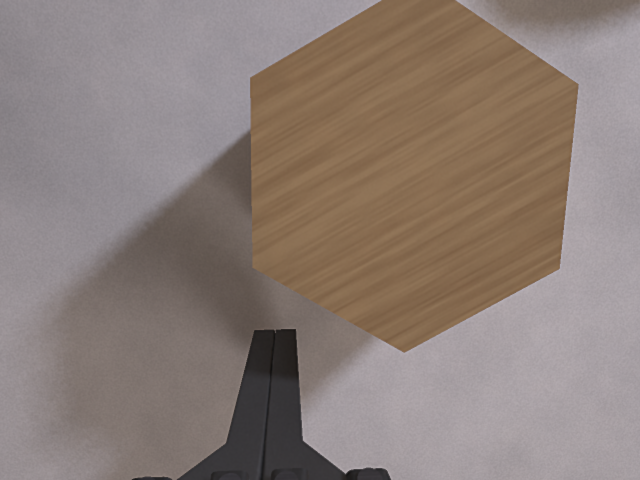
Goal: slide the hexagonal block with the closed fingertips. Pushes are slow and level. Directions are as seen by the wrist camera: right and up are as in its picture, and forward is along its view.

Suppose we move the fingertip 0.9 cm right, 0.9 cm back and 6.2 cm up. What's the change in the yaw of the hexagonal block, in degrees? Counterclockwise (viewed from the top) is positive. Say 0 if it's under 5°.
-38

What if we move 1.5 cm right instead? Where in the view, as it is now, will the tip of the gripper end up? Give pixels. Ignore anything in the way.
(329, 355)

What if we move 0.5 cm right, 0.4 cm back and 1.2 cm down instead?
(294, 402)
